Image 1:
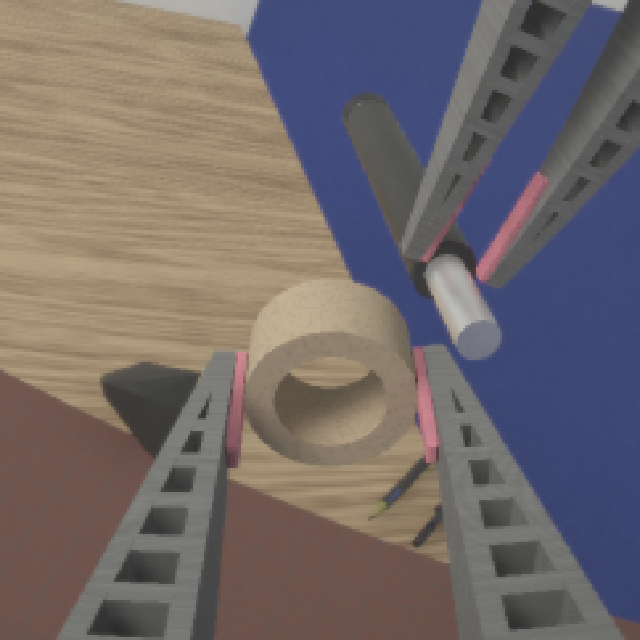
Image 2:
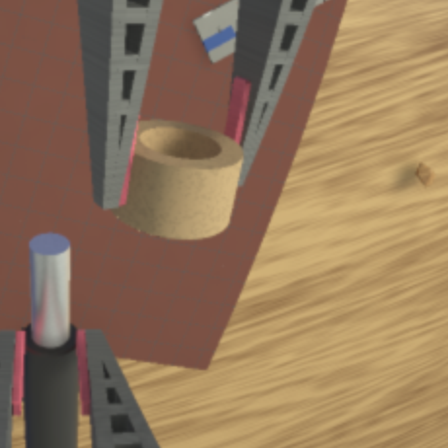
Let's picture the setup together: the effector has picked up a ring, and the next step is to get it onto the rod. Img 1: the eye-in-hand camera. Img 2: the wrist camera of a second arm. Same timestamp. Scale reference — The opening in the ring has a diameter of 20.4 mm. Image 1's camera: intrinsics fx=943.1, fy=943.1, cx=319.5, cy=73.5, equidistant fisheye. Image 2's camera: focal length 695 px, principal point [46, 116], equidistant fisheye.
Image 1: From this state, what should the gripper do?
Swing the ring's rear end 7° right, pivoting on its leading end. Move the ring 28.5 mm right and 14.1 mm away from the camera. Then push it straight on.
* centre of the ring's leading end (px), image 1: [329, 346]
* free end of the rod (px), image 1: [479, 340]
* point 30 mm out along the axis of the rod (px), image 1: [522, 428]
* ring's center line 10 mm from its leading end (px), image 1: [330, 376]
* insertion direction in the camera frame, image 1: [-0.12, -0.30, 0.95]
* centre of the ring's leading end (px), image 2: [168, 209]
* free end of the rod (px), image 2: [49, 244]
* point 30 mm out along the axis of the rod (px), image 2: [48, 130]
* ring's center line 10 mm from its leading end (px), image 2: [175, 173]
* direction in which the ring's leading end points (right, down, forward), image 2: [-0.09, 0.94, 0.33]
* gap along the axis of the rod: 3.3 mm
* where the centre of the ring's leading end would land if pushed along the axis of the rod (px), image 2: [167, 220]
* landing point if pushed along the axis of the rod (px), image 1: [327, 337]
